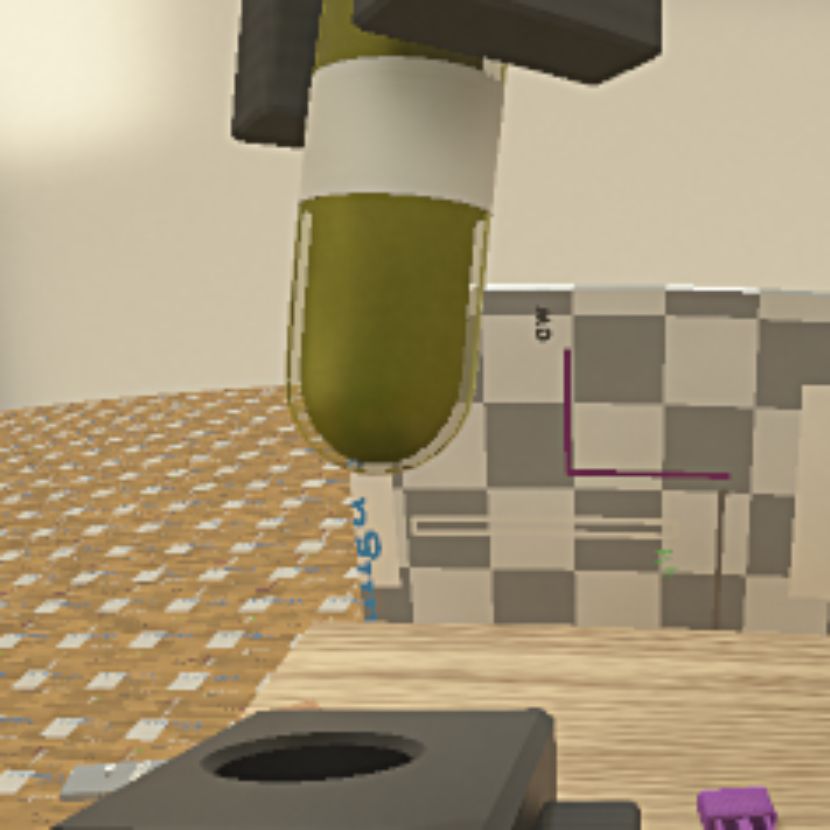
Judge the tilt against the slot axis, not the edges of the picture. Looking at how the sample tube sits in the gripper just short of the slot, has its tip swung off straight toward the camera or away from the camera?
Its tip has swung 7.4° away from the camera.
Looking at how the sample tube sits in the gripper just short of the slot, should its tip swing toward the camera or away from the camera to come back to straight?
Its tip should swing 7.4° toward the camera.
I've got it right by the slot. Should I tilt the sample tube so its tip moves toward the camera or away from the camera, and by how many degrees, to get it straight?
Tip toward the camera, 7.4°
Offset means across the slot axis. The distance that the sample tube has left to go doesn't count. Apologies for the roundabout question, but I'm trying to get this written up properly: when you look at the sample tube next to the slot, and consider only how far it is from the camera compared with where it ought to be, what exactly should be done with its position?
Move it farther from the camera
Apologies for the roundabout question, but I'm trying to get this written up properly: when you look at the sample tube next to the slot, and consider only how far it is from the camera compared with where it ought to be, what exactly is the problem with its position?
It's too close to the camera
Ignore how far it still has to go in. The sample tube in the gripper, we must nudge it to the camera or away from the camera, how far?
Away from the camera, 2.3 mm.
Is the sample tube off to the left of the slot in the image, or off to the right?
It's off to the right.
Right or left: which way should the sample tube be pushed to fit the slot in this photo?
It should be pushed to the left.
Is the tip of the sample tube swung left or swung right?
It's swung left.
